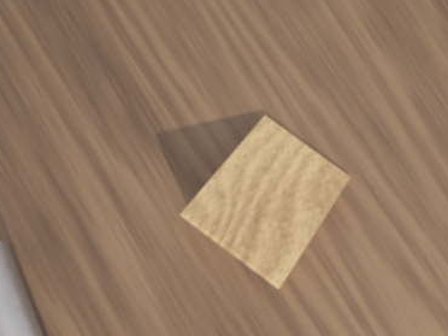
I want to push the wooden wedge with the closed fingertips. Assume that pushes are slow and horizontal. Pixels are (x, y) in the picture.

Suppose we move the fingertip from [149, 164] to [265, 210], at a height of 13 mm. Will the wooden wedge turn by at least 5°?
No.
